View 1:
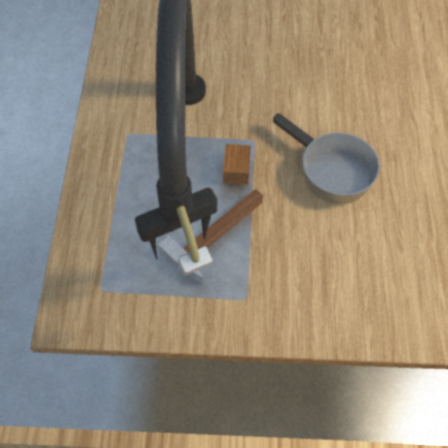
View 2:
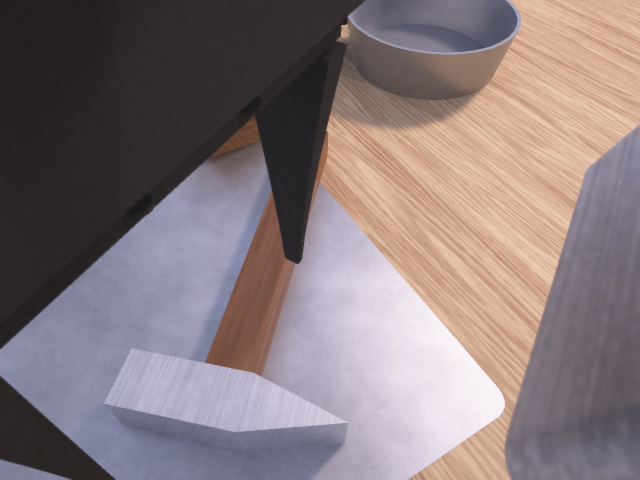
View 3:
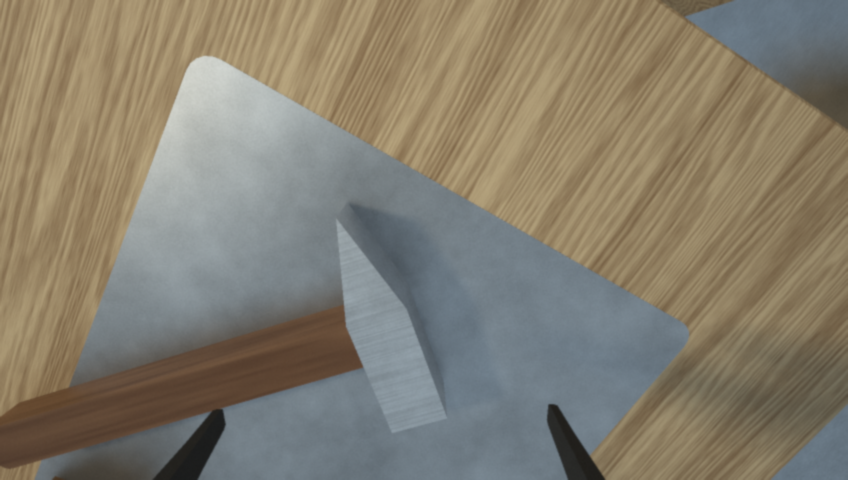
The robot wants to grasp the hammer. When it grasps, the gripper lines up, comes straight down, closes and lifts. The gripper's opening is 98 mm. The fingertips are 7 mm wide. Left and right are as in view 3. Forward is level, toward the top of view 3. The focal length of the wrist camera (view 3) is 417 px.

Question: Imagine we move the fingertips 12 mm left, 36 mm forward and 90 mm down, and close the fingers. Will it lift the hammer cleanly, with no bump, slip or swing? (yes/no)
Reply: no
